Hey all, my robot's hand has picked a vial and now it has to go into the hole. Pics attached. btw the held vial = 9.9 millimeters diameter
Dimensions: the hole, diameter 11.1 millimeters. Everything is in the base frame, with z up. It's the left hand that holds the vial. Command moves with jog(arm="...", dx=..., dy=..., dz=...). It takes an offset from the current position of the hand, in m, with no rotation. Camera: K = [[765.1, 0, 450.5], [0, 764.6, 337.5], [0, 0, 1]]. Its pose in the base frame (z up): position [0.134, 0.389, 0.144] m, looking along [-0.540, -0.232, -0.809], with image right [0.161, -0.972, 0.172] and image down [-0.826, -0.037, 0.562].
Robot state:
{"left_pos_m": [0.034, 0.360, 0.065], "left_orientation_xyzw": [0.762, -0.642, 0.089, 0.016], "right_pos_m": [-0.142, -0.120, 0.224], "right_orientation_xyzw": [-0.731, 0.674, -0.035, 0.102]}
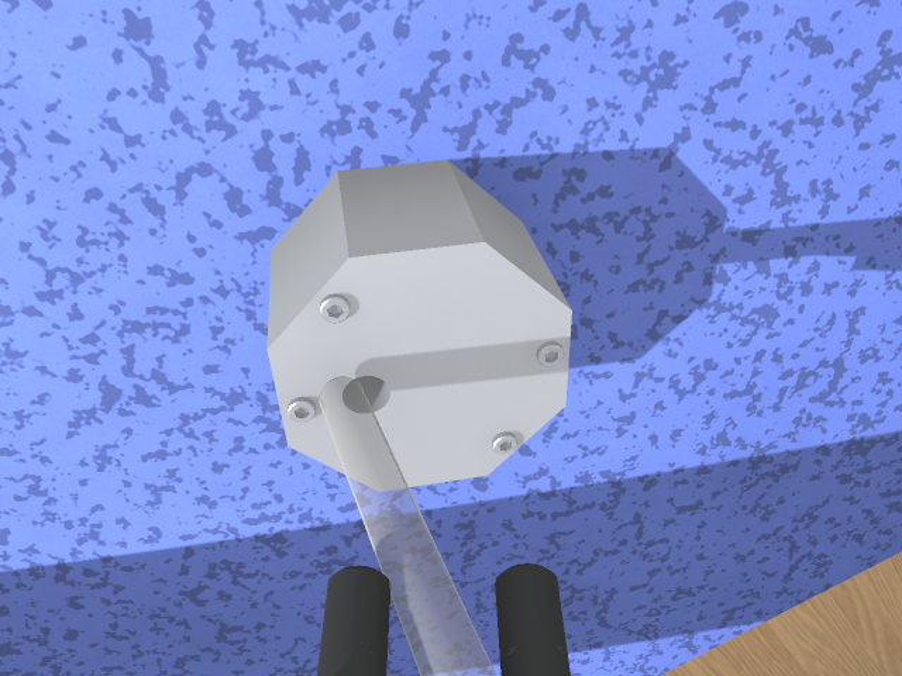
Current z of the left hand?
0.065 m

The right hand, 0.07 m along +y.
jog(arm="right", dx=0.000, dy=0.070, dz=0.000)

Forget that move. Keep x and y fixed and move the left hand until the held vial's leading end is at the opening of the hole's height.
jog(arm="left", dx=0.000, dy=0.000, dz=-0.006)
